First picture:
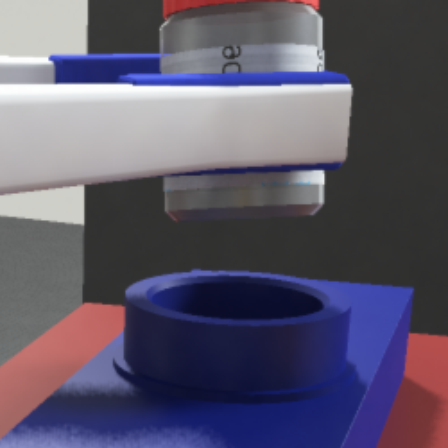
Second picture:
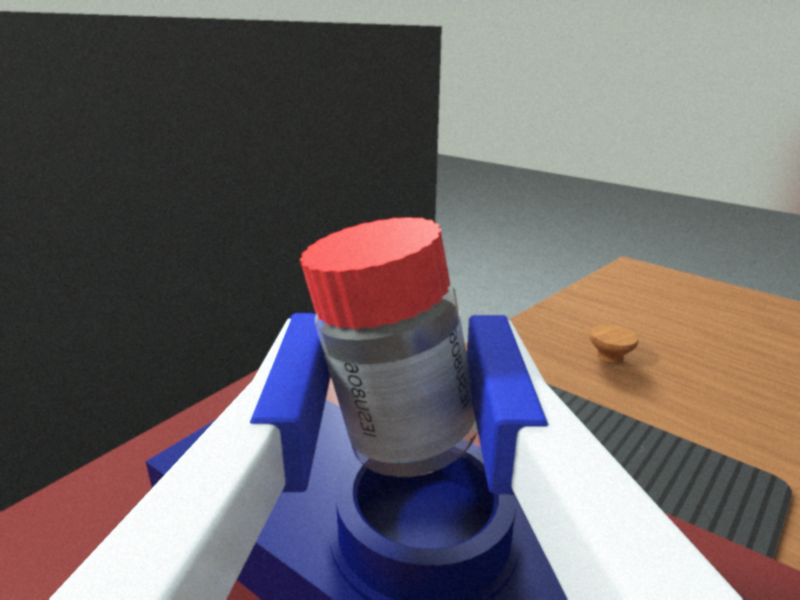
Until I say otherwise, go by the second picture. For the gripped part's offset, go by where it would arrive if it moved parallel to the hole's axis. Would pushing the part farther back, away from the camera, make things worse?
Yes
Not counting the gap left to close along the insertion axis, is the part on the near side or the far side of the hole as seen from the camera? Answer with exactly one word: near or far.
far
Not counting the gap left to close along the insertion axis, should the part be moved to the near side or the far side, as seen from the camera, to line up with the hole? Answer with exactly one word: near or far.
near
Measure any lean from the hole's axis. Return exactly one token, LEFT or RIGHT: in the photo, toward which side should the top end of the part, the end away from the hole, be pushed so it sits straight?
RIGHT
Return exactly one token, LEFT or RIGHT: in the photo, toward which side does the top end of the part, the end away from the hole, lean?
LEFT
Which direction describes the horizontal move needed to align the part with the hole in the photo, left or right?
Right
